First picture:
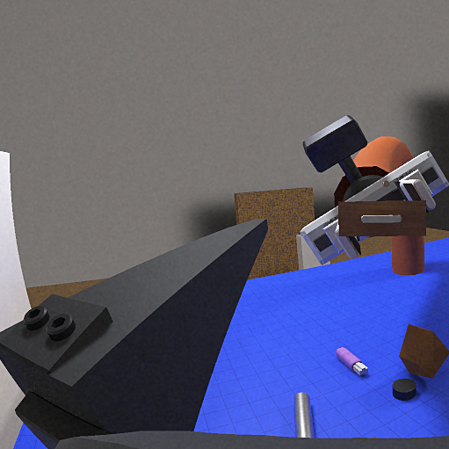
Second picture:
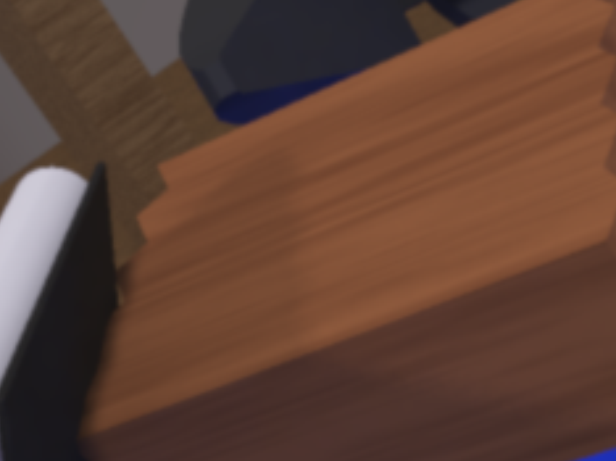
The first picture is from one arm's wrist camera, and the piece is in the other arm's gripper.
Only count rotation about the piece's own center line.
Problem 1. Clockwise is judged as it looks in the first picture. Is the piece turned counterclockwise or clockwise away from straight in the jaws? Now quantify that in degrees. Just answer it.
Clockwise, 31°
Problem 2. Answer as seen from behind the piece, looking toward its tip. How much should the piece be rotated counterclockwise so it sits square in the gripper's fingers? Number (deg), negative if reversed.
-31
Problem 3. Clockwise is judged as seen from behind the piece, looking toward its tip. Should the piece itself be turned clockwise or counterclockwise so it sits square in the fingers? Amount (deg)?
Clockwise, 31°
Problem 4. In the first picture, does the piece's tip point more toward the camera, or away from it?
Toward
